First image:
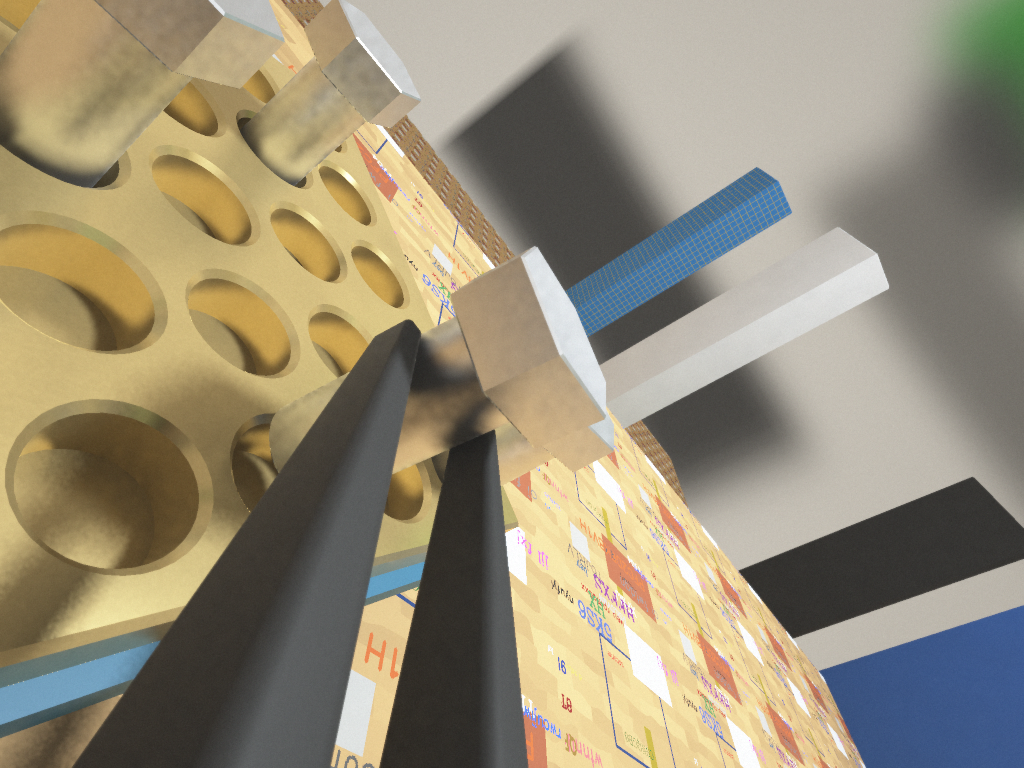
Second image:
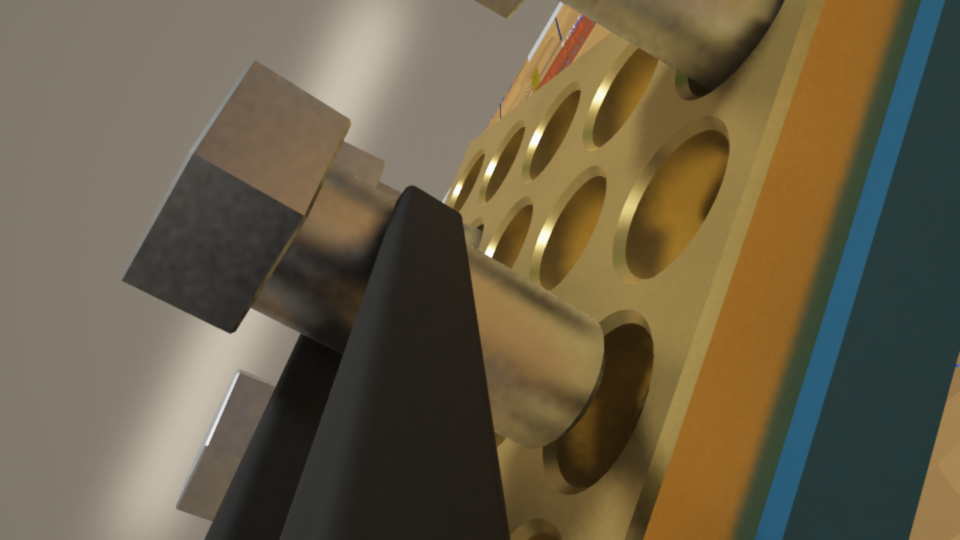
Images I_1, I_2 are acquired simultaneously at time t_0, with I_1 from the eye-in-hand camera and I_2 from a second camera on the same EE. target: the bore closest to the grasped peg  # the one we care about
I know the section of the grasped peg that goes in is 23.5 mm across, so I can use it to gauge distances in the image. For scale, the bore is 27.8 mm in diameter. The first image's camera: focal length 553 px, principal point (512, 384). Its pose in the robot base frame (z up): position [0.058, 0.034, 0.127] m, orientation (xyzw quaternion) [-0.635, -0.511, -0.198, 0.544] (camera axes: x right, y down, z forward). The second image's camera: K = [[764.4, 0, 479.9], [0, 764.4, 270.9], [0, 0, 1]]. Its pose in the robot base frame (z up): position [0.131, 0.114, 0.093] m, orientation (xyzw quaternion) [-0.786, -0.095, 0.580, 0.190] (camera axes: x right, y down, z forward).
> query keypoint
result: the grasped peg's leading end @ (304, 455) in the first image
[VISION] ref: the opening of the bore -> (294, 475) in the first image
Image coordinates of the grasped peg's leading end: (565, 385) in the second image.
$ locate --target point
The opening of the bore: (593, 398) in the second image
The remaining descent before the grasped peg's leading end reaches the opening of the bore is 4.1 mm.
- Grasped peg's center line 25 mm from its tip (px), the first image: (395, 411)
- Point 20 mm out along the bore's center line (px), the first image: (358, 433)
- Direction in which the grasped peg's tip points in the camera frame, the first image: [-0.87, 0.40, 0.29]
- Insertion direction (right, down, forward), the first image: [-0.81, 0.49, 0.33]
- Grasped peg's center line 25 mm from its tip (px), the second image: (437, 314)
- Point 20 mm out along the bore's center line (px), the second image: (484, 351)
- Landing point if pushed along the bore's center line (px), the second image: (586, 394)
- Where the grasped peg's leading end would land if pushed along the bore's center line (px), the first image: (292, 463)
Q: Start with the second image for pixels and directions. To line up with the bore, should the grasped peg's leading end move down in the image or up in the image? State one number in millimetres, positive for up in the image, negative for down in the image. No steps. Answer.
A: -0.1
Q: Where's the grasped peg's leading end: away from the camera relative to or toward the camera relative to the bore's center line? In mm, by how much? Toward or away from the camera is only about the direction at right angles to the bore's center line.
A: 2.9 mm away
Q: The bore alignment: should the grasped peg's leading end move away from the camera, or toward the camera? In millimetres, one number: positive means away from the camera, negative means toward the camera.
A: -2.9
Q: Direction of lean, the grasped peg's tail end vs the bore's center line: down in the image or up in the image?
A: Up
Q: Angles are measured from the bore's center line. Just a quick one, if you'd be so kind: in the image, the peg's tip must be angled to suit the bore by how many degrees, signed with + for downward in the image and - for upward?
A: -5°
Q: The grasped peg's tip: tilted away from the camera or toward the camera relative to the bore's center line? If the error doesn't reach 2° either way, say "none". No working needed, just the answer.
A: Away
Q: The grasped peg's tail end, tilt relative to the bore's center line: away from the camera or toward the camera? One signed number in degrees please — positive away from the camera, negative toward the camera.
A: -4
